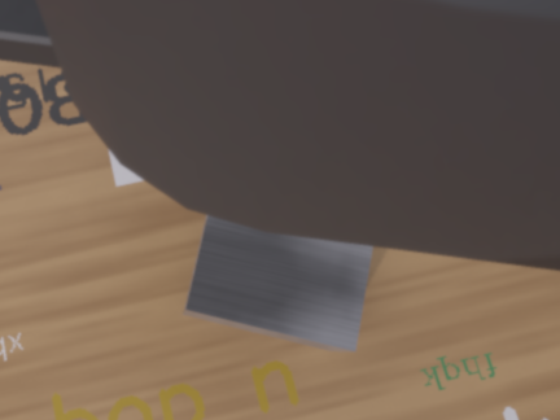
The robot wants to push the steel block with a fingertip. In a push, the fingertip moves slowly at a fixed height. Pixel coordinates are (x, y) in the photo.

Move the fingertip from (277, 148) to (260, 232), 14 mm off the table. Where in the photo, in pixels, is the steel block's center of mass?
(274, 275)

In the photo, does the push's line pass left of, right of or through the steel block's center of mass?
Left of it

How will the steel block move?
It slides, and turns counterclockwise by about 5° (seen from above).
